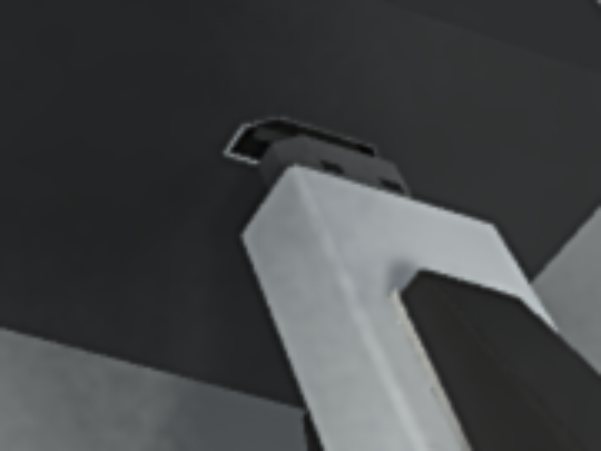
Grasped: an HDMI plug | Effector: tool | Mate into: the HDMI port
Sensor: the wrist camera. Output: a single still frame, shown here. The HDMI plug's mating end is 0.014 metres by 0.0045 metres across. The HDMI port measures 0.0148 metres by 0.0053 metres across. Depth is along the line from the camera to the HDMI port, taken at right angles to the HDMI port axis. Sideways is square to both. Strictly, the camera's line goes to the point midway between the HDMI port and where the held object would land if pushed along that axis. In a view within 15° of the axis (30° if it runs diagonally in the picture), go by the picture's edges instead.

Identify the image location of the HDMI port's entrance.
x=310, y=153
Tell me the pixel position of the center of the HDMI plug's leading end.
x=334, y=165
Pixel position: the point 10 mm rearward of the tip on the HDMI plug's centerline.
x=369, y=236
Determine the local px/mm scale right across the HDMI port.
11.0
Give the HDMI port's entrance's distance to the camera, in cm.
14.8 cm
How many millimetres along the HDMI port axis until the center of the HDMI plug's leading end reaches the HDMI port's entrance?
1.8 mm
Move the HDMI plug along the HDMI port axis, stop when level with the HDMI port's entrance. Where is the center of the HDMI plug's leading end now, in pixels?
x=328, y=152
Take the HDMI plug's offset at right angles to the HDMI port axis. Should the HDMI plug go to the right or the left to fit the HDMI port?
It should go to the left.
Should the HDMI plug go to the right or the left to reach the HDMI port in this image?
The left
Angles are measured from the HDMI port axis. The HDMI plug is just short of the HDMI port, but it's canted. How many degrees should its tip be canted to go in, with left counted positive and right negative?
-2°
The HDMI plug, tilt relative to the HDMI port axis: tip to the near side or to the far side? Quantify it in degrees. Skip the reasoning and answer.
2° to the far side
